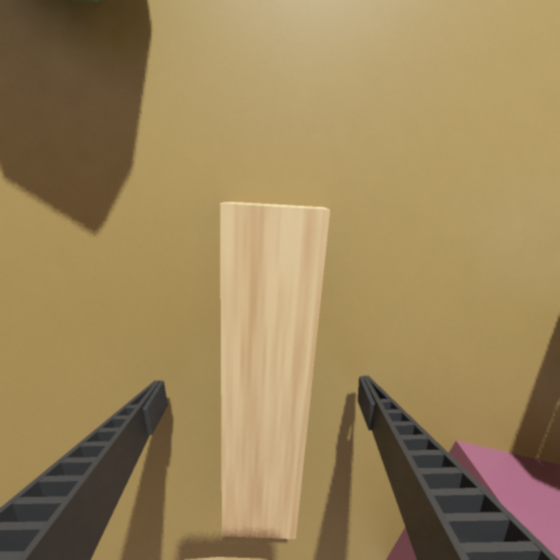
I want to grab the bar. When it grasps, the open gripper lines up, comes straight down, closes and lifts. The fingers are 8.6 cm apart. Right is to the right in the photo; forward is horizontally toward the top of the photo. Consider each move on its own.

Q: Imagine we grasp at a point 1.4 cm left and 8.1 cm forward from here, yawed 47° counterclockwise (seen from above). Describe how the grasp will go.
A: A finger catches its edge, and pushes it aside.

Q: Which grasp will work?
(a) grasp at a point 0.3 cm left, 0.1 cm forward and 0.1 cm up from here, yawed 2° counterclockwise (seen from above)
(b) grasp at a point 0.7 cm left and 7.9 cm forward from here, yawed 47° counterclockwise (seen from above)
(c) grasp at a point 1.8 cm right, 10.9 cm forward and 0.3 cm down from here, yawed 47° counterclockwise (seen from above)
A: (a)

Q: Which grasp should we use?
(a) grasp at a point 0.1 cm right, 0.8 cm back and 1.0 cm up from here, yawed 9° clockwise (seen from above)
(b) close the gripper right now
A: (b)

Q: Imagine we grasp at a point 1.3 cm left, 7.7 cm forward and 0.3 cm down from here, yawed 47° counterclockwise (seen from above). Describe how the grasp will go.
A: It slips out as the fingers close.
